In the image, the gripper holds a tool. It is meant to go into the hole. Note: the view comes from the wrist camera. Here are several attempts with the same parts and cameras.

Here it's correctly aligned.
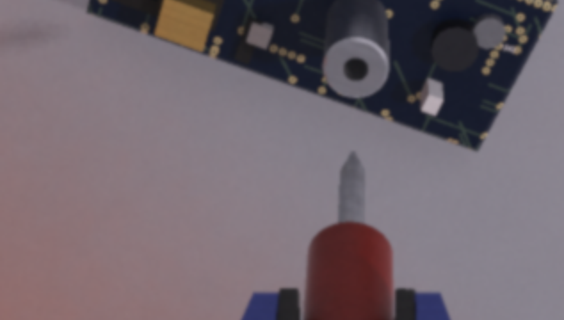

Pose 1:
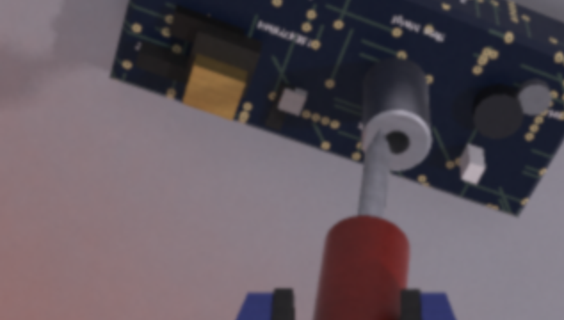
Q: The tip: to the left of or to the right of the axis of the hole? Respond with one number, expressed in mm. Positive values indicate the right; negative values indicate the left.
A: -1.9
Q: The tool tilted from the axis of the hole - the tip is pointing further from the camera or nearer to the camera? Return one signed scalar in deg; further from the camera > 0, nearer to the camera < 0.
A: -6
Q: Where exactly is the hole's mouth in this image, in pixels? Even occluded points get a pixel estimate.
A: (396, 142)
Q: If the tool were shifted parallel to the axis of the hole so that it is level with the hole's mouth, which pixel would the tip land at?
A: (380, 101)

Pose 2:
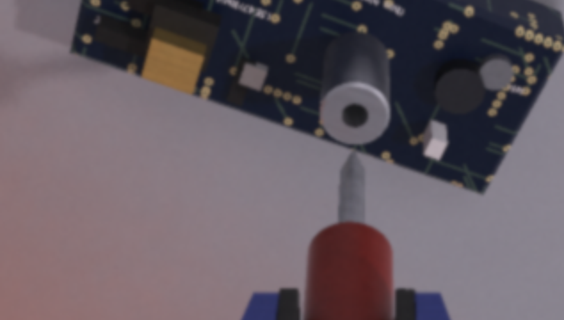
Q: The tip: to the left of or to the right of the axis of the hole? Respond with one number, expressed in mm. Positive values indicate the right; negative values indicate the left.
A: 0.0
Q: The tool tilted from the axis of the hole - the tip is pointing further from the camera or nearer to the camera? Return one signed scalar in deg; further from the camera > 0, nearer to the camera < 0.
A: 0
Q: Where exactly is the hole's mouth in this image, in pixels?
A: (354, 115)
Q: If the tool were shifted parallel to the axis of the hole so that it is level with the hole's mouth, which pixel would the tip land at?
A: (354, 115)

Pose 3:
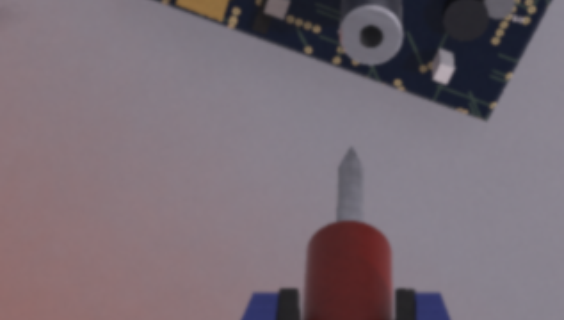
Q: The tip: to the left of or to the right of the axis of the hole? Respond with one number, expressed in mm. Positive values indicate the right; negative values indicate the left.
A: -2.3
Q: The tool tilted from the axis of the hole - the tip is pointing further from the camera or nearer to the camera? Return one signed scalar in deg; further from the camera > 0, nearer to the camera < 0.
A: -1
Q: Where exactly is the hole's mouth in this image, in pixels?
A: (371, 36)
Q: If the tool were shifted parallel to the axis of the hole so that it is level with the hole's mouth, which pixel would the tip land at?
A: (355, 37)

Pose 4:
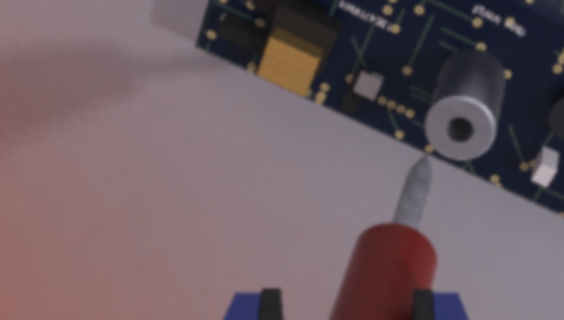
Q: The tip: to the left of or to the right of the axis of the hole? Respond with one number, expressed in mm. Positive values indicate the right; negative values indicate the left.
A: -3.3
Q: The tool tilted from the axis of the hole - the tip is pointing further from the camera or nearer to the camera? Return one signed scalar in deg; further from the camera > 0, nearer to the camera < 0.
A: -3
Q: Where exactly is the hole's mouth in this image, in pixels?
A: (459, 129)
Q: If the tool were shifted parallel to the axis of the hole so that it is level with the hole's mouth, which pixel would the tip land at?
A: (433, 129)

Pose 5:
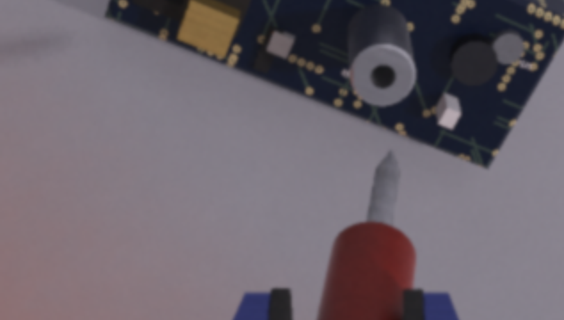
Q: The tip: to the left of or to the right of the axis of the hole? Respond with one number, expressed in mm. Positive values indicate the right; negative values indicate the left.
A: -0.1
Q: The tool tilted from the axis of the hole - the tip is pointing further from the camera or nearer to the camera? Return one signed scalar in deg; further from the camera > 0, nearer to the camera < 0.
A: -3
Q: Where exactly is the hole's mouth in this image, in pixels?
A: (383, 76)
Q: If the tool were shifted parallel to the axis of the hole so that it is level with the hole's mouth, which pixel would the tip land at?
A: (382, 77)

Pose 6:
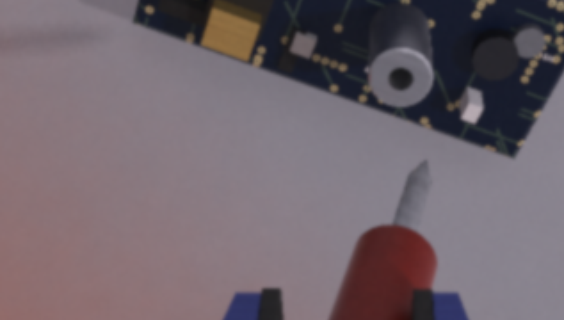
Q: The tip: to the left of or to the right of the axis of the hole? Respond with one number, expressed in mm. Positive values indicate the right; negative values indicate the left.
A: 2.8
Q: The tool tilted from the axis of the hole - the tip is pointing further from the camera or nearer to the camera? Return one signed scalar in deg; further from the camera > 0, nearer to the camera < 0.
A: 2
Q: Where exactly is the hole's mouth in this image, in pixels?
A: (400, 79)
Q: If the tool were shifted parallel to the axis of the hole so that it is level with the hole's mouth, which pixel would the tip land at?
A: (420, 70)

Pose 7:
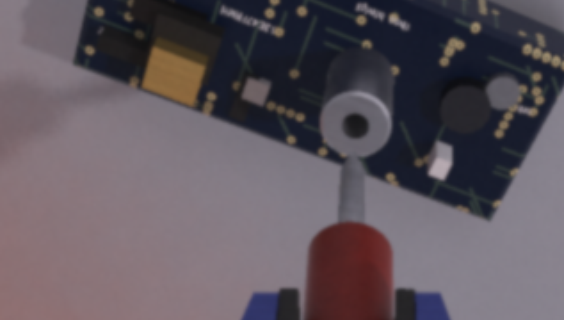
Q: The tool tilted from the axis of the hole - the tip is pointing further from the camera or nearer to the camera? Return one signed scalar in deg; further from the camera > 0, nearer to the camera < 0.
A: -4
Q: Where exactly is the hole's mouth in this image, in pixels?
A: (355, 126)
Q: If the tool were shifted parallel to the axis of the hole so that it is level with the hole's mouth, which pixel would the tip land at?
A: (355, 133)
